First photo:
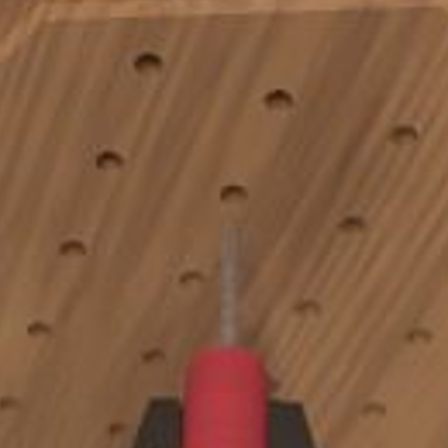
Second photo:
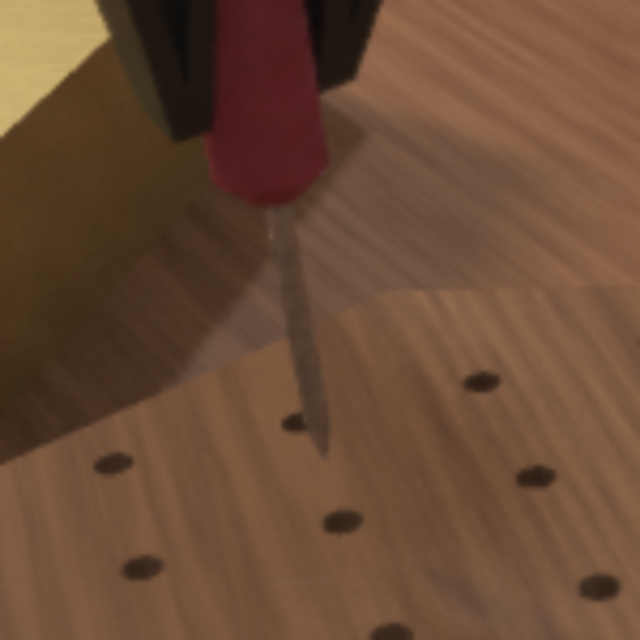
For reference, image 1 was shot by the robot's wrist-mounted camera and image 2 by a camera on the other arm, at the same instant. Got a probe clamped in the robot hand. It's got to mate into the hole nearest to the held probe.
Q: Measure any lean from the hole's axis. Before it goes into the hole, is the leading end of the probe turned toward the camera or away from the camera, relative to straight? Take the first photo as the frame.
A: away

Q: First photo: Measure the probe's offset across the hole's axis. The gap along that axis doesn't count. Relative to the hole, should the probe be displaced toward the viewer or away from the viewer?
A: Away from the viewer

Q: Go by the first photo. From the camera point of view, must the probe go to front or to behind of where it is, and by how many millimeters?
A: To behind, 1 mm
